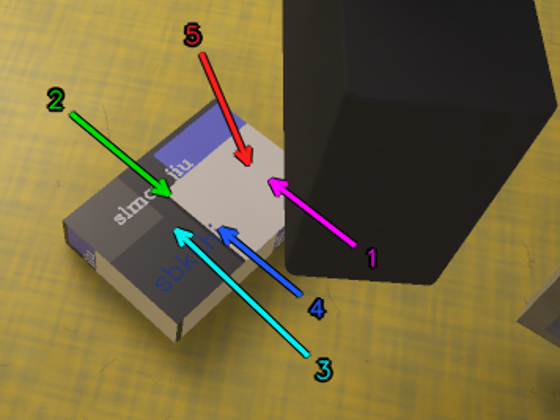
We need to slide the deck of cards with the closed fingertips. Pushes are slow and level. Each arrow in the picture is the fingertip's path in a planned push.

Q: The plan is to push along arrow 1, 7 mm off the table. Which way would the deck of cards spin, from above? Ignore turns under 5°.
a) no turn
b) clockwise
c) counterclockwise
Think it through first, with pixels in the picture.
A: The push goes from (353, 244) to (271, 181).
In the picture, it goes mostly left.
The center of mass is at (196, 214).
The push's line passes above the center of mass.
Pushing left, above the center of mass, turns it counterclockwise.
Answer: c
